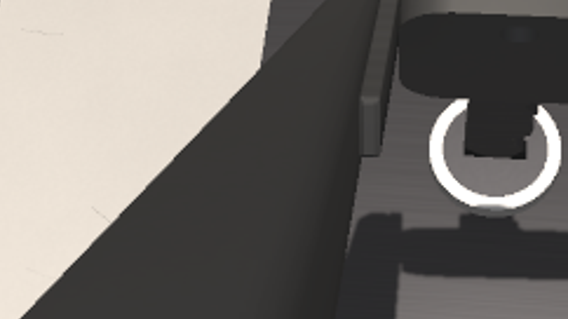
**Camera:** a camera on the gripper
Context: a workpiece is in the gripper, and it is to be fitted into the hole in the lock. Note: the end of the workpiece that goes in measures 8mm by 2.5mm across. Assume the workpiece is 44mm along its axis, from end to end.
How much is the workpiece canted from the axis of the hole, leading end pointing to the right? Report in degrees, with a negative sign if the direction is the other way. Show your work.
Leading end at (497, 147)
30 mm back along its center line: (513, 52)
If it were straight, that would be at (501, 22)
The difference has a component of 13.1 px to the right
At about 9.79 px/mm, that's 13.1 / 9.79 = 1.3 mm
Its tail end leans asin(1.3 / 30) = 2° that way, so its leading end points to the left
=> -2
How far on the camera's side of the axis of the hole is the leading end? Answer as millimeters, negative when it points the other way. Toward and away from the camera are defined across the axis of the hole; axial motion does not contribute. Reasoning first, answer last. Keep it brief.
Leading end at (497, 147), hole at (495, 148)
Gap along the axis ≈ 19.2 mm
Pushed straight in, it lands at (494, 210)
Its miss has a component of 62.3 px nearer to the camera
Scale that way ≈ 7.03 px/mm
Offset = 62.3 / 7.03 = 8.9 mm
=> 8.9
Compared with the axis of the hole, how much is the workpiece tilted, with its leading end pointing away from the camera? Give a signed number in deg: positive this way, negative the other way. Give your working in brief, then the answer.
If it were straight, the workpiece would be seen about 25° from end-on
It's seen about 19° from end-on
Its tail end leans 25 - 19 = 6° nearer to the camera, so its leading end points further from the camera
=> 6
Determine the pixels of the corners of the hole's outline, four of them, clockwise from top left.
(464, 136), (527, 140), (526, 160), (462, 155)
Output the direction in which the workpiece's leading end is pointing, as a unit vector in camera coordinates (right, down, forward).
[-0.03, 0.42, 0.91]
